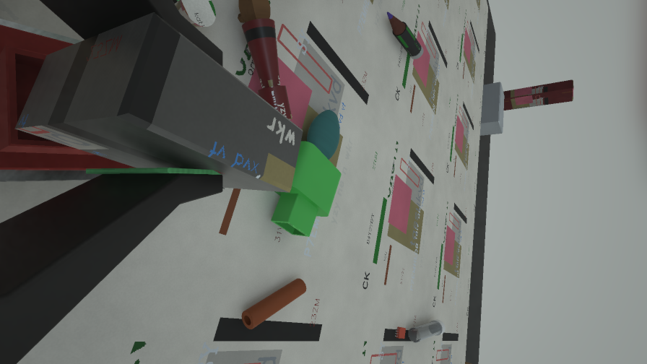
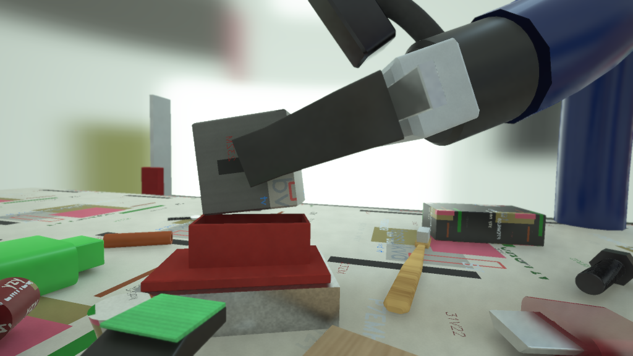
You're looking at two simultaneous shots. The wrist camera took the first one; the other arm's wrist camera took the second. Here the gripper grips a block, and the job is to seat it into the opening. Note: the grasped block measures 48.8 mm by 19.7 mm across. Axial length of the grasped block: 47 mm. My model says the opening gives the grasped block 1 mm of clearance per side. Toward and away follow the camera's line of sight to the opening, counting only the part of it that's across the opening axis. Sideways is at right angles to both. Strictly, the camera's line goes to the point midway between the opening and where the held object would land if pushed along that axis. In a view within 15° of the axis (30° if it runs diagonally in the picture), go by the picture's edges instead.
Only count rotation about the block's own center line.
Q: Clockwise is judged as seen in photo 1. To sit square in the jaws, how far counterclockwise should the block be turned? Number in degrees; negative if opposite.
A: +16
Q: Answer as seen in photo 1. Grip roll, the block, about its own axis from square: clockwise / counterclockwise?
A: Clockwise
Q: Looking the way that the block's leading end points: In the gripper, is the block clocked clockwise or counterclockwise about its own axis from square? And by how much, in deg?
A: Clockwise, 16°
